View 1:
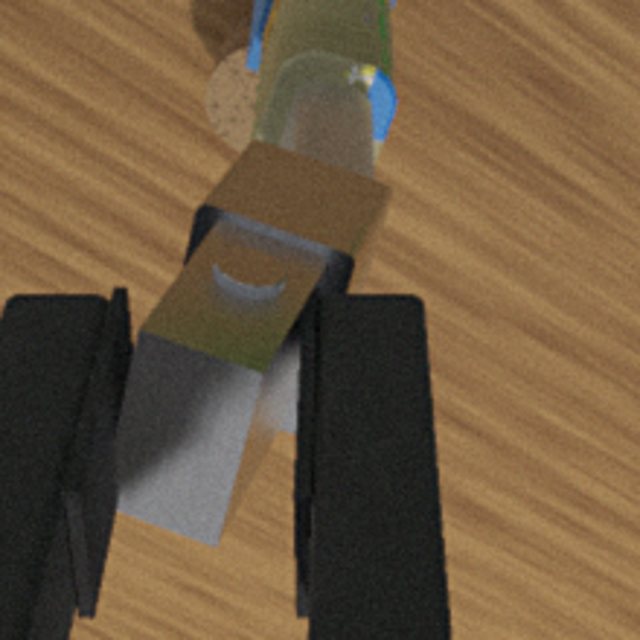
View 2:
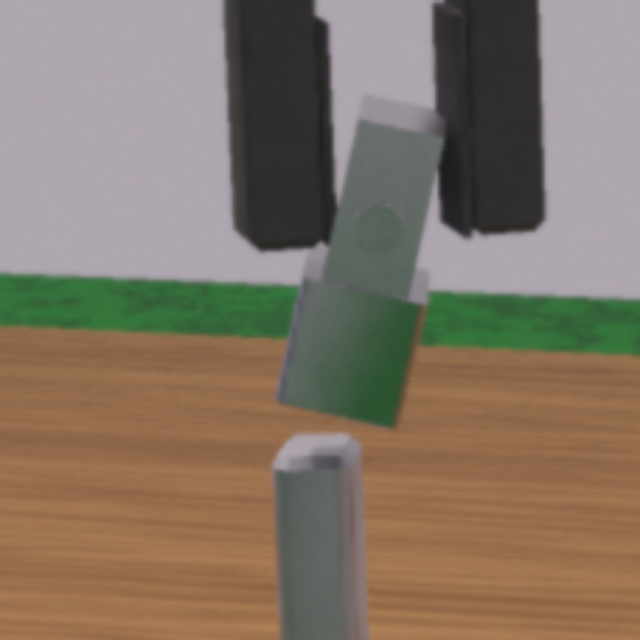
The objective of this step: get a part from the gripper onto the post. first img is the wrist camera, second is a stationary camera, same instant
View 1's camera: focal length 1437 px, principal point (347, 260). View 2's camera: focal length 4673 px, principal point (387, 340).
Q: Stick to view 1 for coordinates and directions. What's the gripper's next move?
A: Swing the part's back end 14.1° right and 4.2° away from the camera, pivoting on its leading end. Twist it 4.3° clockwise, as seen from its back end. Move the part 2.3 mm right and 7.7 mm away from the camera. Then guide it straight on.

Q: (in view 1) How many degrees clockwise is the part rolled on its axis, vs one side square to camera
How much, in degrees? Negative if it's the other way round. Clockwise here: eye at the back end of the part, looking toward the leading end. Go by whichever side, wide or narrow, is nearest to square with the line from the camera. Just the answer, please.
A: -14.4

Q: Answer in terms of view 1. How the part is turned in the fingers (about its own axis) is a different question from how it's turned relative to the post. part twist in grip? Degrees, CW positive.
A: +14.6°

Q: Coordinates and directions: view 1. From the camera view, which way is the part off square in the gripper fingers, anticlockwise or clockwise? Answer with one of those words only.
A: clockwise
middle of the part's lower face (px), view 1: (298, 248)
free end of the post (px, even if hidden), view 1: (317, 269)
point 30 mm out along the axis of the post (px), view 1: (312, 424)
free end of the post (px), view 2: (316, 445)
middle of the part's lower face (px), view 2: (339, 398)
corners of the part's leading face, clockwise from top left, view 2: (282, 365), (402, 392), (398, 431), (273, 404)
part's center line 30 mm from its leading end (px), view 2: (387, 186)
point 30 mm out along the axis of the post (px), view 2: (307, 230)
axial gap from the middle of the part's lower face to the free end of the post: 8.0 mm
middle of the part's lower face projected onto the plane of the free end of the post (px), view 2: (341, 455)
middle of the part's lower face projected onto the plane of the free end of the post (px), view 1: (300, 213)

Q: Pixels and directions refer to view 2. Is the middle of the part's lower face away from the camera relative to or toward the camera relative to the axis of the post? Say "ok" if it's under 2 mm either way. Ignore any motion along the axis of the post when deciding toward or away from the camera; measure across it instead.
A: toward
